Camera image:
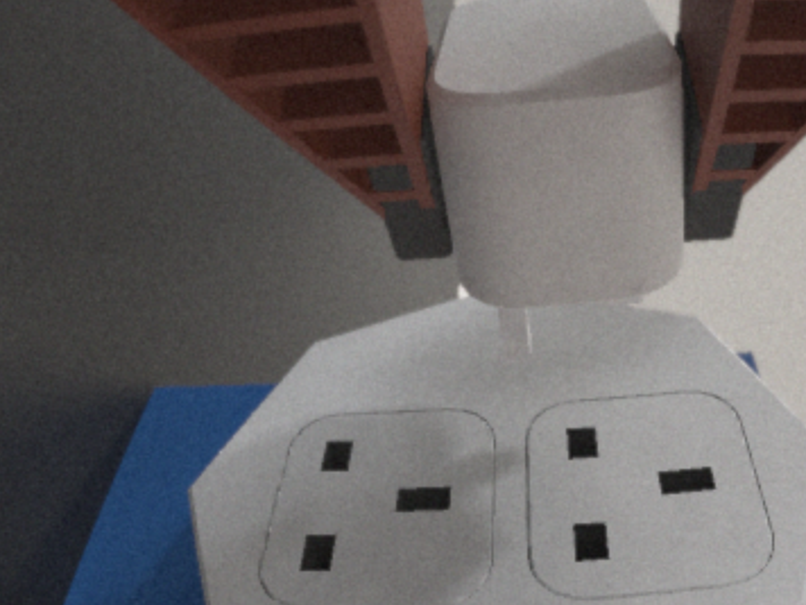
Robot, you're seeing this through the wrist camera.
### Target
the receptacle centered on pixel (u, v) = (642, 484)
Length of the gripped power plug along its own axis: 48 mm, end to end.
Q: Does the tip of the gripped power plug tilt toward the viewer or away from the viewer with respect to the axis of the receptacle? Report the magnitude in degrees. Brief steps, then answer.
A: Tip at (573, 304)
30 mm back along its center line: (559, 145)
If it were straight, that would be at (563, 144)
The difference has a component of 0.0 px toward the viewer
At about 2.91 px/mm, that's 0.0 / 2.91 = 0.0 mm
Its back end leans asin(0.0 / 30) = 0° that way
Answer: 0°
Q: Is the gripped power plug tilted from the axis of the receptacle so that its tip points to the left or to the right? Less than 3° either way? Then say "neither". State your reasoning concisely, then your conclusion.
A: Tip at (573, 304)
30 mm back along its center line: (559, 145)
If it were straight, that would be at (563, 144)
The difference has a component of 4.1 px to the left
At about 6.62 px/mm, that's 4.1 / 6.62 = 0.6 mm
Its back end leans asin(0.6 / 30) = 1° that way, so its tip points to the right
Answer: neither
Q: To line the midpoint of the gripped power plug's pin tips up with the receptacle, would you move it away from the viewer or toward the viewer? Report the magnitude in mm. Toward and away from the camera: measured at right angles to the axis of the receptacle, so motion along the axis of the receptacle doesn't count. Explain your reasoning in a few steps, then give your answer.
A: Tip at (573, 304), receptacle at (642, 484)
Gap along the axis ≈ 22.9 mm
Pushed straight in, it lands at (580, 401)
Its miss has a component of 85.7 px away from the viewer
Scale that way ≈ 4.06 px/mm
Offset = 85.7 / 4.06 = 21.1 mm
Answer: 21.1 mm toward
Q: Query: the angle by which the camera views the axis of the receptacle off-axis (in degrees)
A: 40
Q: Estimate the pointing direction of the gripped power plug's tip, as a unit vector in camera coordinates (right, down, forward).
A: [0.06, 0.84, 0.54]
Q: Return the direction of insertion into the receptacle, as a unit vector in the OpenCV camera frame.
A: [0.04, 0.84, 0.54]
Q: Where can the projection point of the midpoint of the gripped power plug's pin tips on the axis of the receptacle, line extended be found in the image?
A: (642, 386)
